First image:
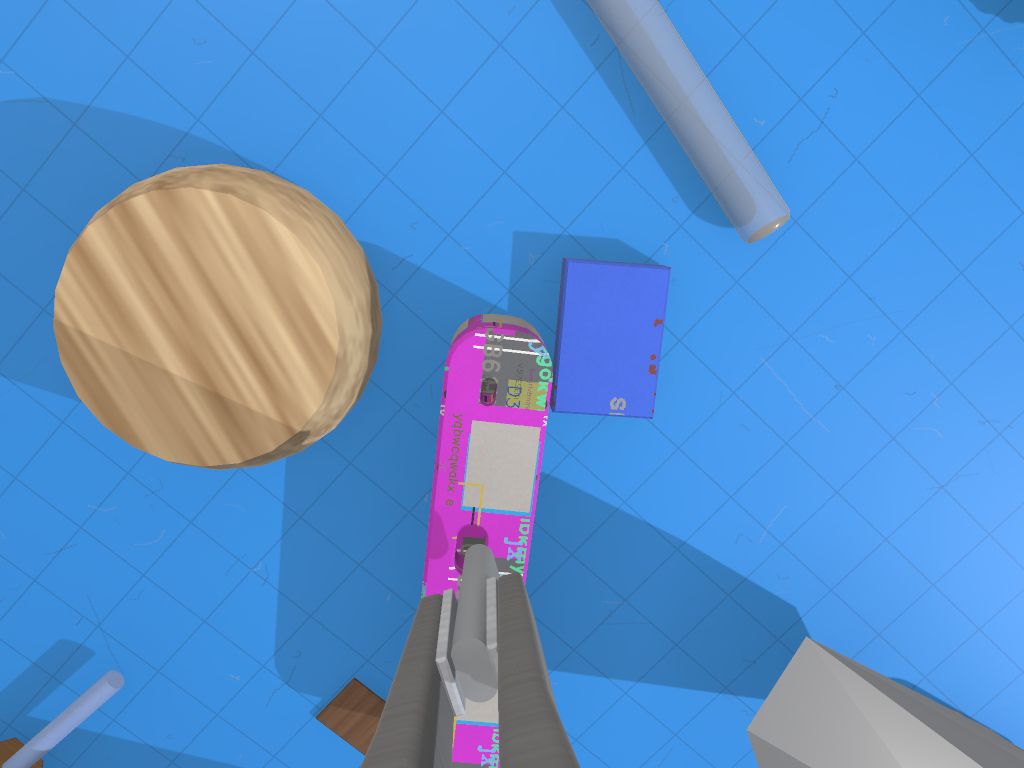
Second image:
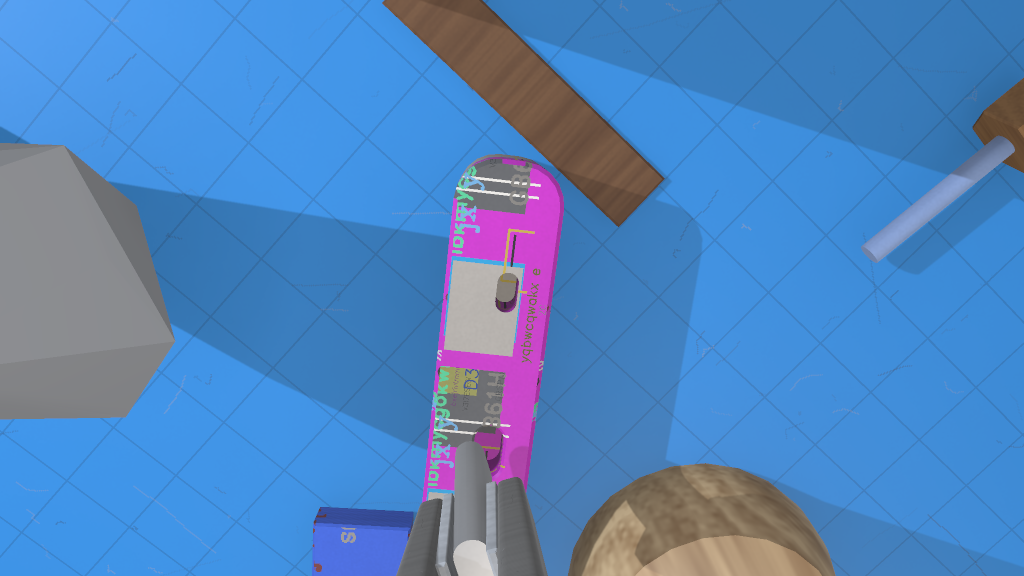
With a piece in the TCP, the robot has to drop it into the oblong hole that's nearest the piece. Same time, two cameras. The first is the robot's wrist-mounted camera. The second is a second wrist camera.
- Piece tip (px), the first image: (483, 569)
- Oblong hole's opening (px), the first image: (470, 552)
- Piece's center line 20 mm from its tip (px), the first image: (479, 614)
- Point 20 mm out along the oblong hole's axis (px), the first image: (467, 594)
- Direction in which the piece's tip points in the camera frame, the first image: [0.00, -0.20, 0.98]
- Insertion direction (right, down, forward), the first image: [-0.03, -0.21, 0.98]
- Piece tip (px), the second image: (473, 466)
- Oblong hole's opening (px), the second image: (487, 453)
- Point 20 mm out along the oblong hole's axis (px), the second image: (487, 494)
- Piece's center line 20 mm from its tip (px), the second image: (475, 514)
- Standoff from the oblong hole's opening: 0.81 cm
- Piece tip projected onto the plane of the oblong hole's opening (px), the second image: (474, 451)
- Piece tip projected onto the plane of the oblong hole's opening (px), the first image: (483, 554)

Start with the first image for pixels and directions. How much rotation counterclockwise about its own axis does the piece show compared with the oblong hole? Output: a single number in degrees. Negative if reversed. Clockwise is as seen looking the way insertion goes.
22

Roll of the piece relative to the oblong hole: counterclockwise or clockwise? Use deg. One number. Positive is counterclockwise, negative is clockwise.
22

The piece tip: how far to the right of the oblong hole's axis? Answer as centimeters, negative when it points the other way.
0.31

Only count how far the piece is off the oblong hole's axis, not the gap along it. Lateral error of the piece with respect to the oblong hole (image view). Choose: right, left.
Right

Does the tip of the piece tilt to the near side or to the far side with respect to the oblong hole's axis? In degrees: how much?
1 deg to the far side

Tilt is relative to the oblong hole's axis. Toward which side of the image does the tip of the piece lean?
Right

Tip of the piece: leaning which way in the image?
Right
